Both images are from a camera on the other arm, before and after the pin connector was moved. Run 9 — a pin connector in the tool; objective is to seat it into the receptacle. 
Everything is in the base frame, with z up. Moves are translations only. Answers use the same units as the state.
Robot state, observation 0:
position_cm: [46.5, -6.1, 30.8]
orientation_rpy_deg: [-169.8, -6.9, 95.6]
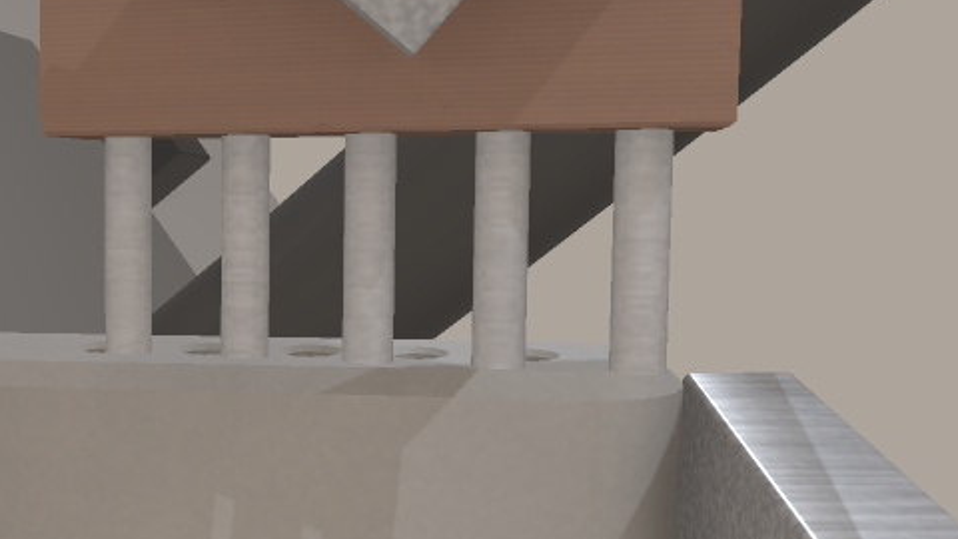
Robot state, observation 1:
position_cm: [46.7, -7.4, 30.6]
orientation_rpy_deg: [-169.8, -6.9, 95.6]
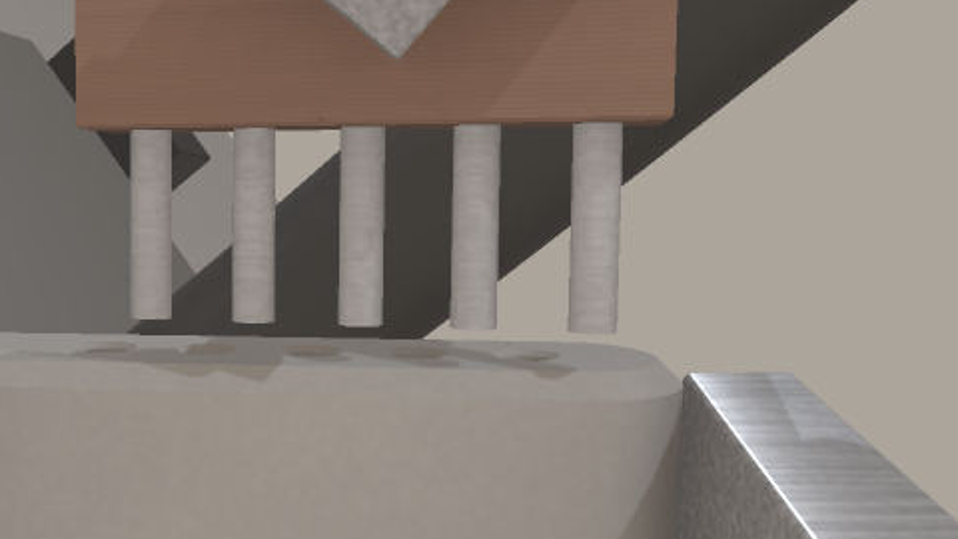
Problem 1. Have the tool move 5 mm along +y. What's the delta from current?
[0.0, 0.5, 0.0]
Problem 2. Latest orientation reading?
[-169.8, -6.9, 95.6]
